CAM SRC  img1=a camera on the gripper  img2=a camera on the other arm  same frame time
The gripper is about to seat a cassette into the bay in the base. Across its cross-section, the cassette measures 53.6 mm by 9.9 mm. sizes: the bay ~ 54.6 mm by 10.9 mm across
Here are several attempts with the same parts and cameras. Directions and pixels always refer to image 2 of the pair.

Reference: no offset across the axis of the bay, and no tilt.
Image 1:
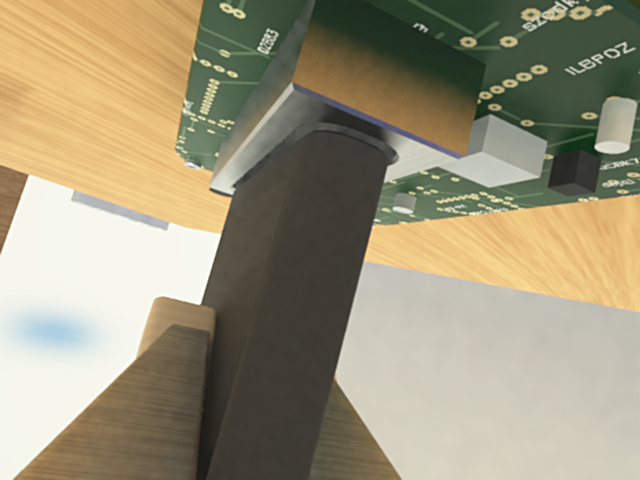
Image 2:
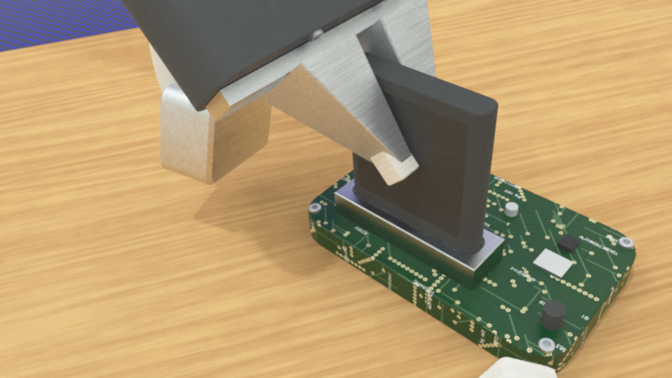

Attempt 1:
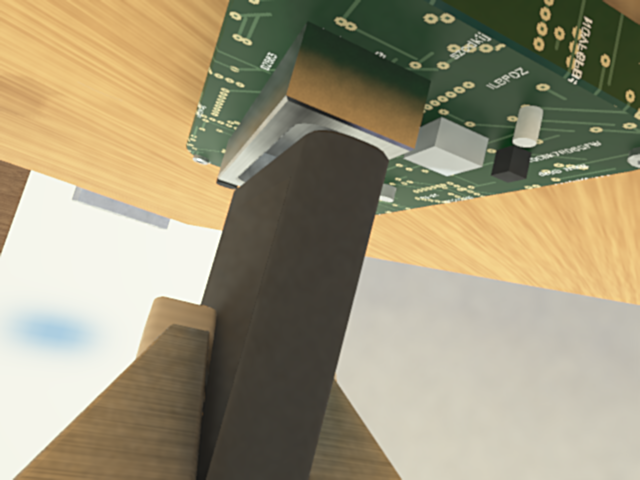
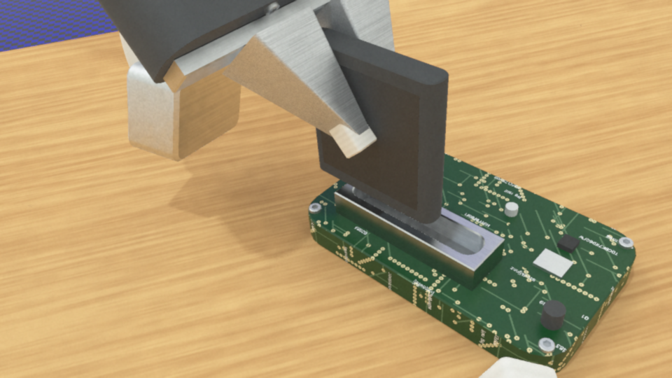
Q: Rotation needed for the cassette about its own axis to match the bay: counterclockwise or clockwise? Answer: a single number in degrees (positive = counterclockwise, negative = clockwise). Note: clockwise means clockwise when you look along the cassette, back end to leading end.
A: 0

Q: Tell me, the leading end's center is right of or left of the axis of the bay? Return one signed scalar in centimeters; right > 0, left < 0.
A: -1.4

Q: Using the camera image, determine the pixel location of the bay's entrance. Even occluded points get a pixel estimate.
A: (414, 214)

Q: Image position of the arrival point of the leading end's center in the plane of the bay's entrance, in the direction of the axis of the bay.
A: (377, 199)

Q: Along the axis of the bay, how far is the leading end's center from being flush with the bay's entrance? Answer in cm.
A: 0.6 cm
